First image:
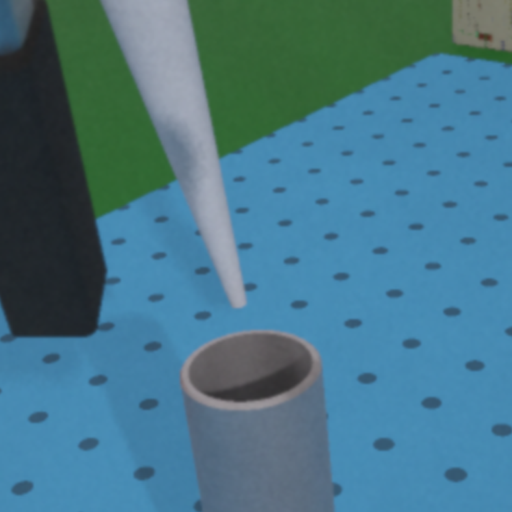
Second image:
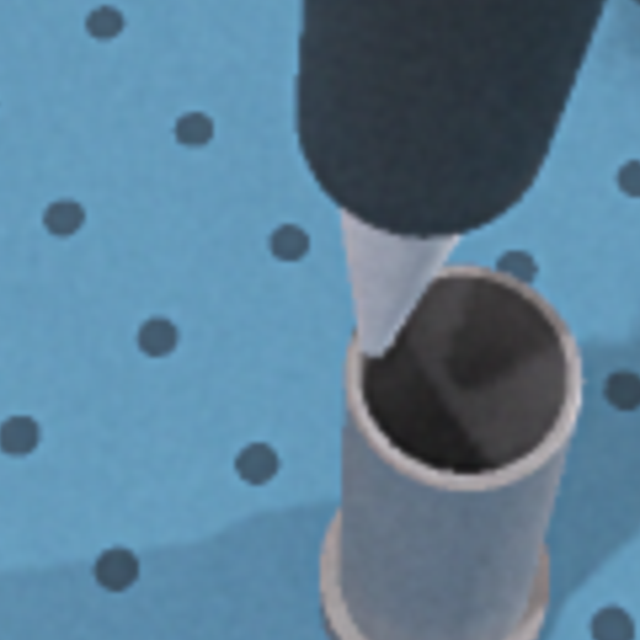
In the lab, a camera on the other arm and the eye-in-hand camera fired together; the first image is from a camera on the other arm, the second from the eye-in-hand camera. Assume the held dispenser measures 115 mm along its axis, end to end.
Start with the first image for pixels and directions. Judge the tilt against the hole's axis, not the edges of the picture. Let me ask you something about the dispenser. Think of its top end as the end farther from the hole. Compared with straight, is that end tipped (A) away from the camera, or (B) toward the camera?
B
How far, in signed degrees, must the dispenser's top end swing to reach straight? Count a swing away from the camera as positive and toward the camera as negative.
+2.6°
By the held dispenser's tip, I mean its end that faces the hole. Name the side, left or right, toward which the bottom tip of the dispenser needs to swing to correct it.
left
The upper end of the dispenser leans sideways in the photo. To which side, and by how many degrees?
Left, 8.2°
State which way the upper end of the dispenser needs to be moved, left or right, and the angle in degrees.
Right, 8.2 degrees
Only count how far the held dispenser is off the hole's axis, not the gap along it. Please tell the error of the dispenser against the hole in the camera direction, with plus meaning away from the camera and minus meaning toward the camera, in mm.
+7.6 mm
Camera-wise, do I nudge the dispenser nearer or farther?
nearer
